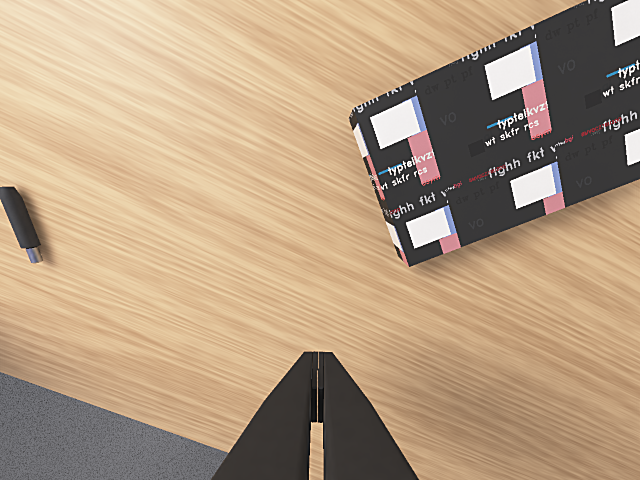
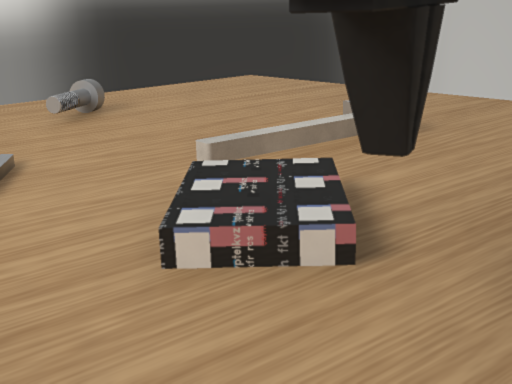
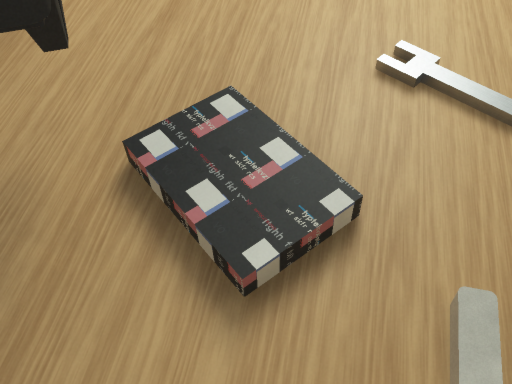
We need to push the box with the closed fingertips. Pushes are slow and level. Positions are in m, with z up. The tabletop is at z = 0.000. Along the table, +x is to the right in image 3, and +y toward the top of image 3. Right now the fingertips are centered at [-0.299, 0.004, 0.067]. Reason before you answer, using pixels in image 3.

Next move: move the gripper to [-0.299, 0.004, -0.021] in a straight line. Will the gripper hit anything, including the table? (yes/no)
Path of the gripper's tip: [56, 46] to [93, 139]
Height above the table: 0.067 m to -0.021 m
After 0.069 m, a finger hits the table at [76, 124].
Answer: yes
